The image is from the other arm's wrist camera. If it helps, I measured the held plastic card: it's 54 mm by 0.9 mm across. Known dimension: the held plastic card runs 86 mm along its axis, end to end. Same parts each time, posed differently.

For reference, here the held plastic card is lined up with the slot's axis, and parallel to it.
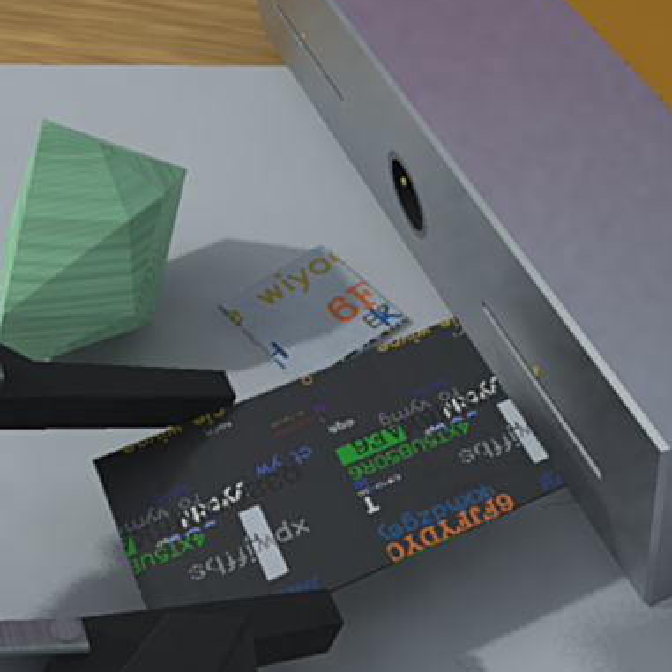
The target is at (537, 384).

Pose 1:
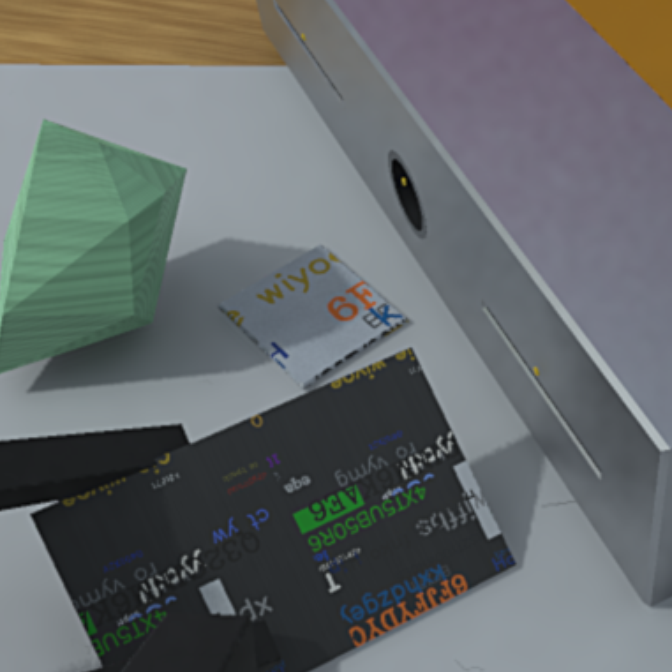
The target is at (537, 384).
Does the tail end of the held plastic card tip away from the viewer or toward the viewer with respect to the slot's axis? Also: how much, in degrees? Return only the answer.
1 degree toward

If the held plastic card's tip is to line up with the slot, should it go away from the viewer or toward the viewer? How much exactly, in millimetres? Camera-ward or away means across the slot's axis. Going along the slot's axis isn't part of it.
5.8 mm toward

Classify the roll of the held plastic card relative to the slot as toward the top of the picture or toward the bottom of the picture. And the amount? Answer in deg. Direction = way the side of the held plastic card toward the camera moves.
33 degrees down
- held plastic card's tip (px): (463, 455)
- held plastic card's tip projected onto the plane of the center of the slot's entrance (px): (545, 420)
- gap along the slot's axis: 20.6 mm

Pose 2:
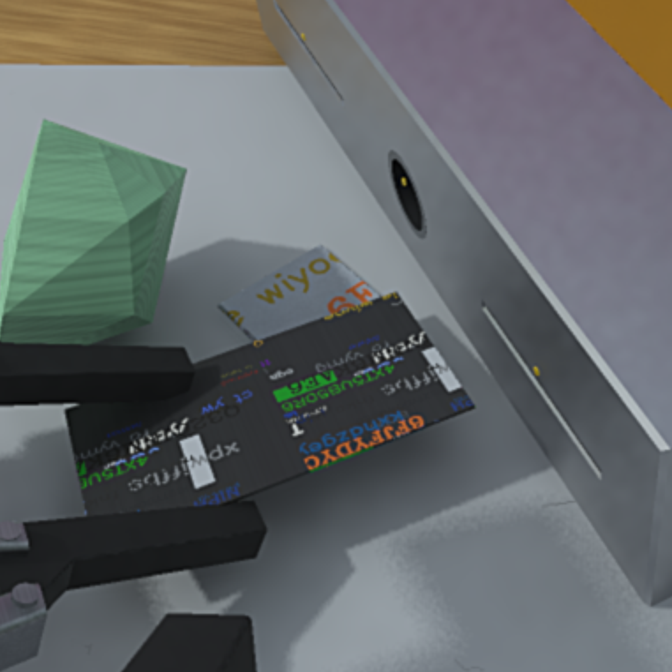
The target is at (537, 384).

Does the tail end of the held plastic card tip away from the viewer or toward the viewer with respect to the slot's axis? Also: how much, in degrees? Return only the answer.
2 degrees away

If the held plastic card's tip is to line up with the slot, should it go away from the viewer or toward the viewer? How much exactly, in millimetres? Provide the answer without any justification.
26.6 mm toward

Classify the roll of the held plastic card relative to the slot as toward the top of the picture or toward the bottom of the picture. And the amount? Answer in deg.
13 degrees up
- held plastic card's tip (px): (433, 345)
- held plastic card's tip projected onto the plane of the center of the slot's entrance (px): (480, 326)
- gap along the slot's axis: 12.7 mm

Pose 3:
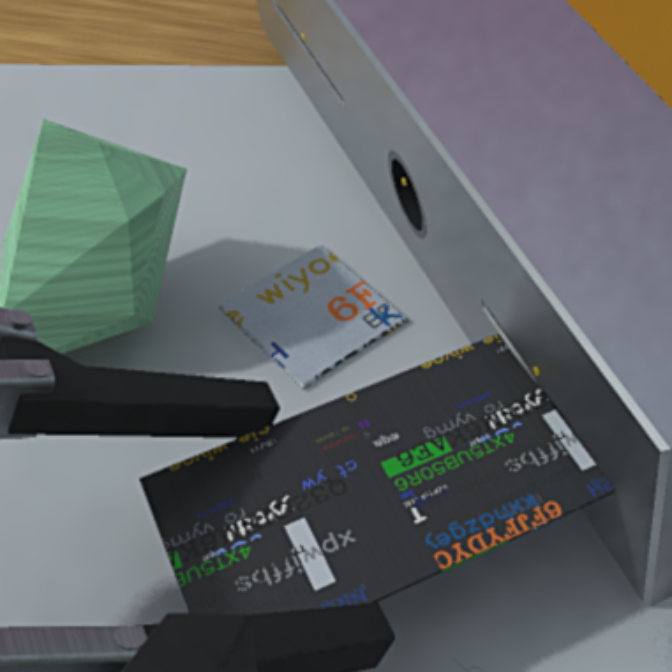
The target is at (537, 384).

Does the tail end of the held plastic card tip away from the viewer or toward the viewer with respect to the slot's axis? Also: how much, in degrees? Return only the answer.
0 degrees

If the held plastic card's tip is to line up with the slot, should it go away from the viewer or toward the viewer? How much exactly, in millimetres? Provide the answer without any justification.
4.6 mm away

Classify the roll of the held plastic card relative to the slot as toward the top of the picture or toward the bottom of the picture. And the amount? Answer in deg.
5 degrees up
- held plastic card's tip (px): (553, 407)
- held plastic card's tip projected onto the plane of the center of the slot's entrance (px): (554, 407)
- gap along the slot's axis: 0.1 mm

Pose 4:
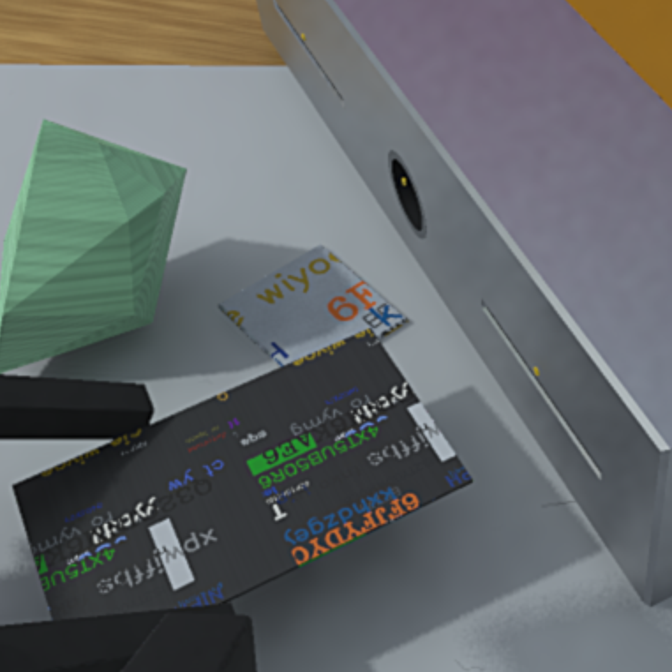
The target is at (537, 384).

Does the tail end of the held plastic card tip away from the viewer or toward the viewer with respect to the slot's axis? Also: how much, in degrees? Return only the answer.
1 degree away

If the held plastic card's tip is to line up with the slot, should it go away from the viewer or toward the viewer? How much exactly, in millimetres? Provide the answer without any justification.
5.9 mm toward

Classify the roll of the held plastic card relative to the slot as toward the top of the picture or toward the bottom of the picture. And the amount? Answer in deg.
5 degrees up
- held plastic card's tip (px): (419, 399)
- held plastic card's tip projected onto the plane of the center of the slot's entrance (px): (519, 358)
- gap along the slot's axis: 25.0 mm

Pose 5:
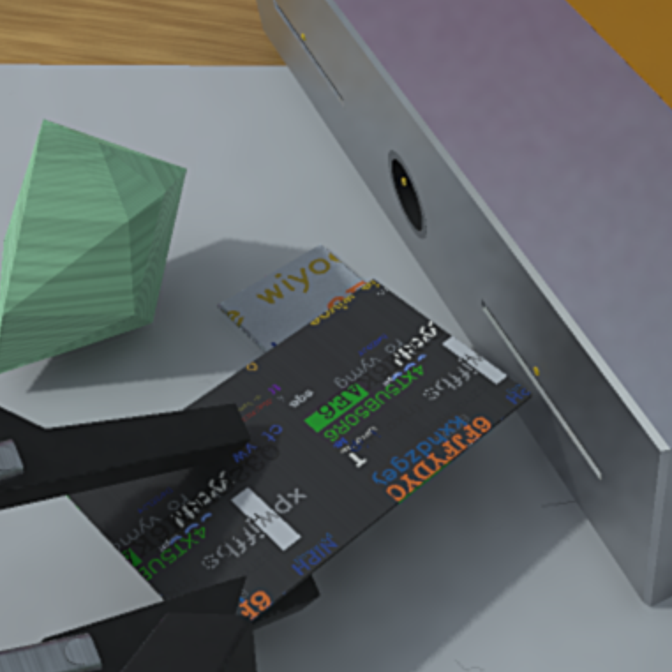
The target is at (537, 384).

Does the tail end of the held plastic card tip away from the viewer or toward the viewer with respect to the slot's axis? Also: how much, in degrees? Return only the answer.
11 degrees toward

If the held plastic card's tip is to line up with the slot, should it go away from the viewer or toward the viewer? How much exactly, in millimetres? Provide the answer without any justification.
14.0 mm toward

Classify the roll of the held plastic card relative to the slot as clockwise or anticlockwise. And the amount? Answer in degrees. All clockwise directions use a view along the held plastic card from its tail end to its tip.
2 degrees anticlockwise
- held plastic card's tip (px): (449, 334)
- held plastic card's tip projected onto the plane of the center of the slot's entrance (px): (492, 317)
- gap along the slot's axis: 11.0 mm

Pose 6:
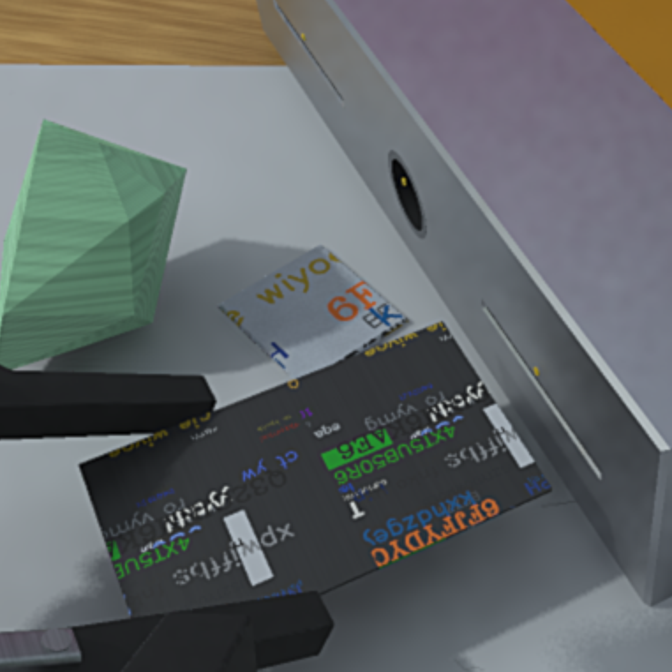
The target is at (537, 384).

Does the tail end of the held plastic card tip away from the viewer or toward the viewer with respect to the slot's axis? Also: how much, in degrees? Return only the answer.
0 degrees

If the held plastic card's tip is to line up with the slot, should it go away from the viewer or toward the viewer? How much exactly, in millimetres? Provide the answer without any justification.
0.5 mm toward

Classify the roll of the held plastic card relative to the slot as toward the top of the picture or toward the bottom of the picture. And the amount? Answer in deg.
0 degrees
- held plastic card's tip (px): (494, 401)
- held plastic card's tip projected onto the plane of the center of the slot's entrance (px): (536, 383)
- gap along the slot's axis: 10.5 mm

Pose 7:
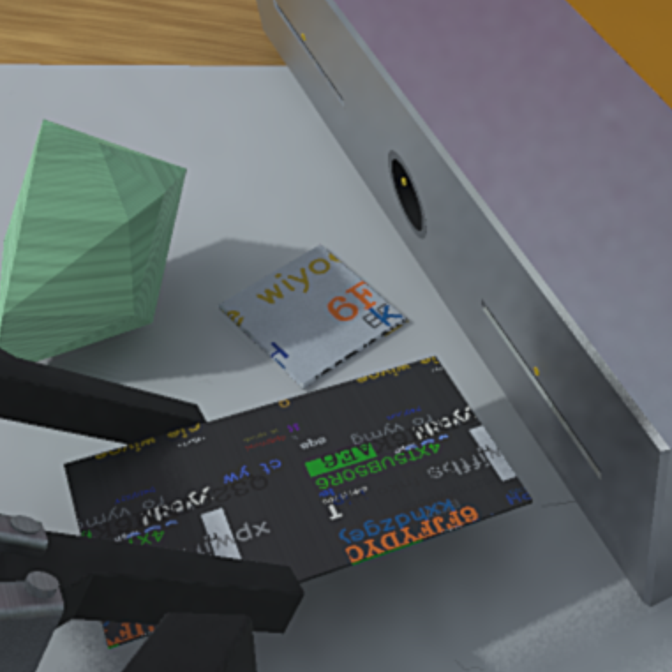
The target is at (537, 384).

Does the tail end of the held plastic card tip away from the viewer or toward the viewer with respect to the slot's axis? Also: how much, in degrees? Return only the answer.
3 degrees toward

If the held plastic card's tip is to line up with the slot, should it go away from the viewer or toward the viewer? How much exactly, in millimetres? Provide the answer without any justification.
3.4 mm toward

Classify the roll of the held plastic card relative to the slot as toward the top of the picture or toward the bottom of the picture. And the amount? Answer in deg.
10 degrees up
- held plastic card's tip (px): (481, 423)
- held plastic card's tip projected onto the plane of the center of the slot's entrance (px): (539, 399)
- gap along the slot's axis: 14.7 mm
